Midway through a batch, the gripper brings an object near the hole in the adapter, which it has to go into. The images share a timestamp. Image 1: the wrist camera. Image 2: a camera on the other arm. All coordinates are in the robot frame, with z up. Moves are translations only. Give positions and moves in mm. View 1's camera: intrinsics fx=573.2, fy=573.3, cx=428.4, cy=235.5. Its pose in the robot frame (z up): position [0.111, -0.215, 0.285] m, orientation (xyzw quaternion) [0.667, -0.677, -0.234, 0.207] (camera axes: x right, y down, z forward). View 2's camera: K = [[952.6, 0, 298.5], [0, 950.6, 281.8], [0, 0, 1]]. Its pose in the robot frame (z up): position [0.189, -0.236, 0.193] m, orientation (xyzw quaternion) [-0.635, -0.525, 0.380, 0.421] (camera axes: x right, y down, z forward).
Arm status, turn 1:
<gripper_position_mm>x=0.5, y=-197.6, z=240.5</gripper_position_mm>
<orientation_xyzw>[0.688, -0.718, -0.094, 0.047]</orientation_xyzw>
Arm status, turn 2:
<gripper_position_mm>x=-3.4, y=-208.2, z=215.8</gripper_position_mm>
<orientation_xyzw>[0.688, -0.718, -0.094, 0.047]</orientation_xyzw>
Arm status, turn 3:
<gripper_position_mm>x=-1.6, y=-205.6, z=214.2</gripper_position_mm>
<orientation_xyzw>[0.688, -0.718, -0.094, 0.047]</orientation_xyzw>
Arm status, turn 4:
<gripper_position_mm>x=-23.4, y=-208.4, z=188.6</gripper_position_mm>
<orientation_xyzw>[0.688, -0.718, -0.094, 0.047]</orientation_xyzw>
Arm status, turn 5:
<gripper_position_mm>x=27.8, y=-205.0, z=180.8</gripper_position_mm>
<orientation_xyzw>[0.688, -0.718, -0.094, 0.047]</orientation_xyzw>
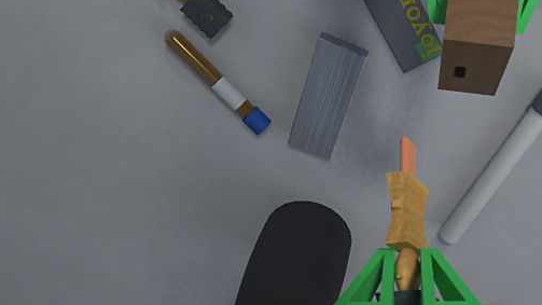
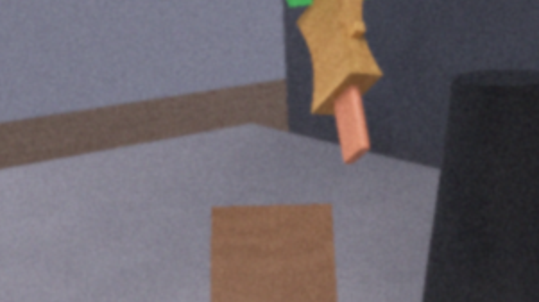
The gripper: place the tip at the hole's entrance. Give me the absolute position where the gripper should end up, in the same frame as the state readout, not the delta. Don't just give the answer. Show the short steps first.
Now at x=27.8, y=-205.0, z=180.8
Move by x=12.8, y=-12.7, z=-12.8
x: 27.8 + 12.8 = 40.6
y: -205.0 - 12.7 = -217.7
z: 180.8 - 12.8 = 168.0
Final answer: x=40.6, y=-217.7, z=168.0
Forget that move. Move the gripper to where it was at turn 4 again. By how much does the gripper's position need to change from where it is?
x=-51.2, y=-3.4, z=7.8
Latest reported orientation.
[0.688, -0.718, -0.094, 0.047]
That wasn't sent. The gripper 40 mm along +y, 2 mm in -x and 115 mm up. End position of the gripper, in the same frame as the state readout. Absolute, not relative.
x=25.8, y=-165.0, z=295.8
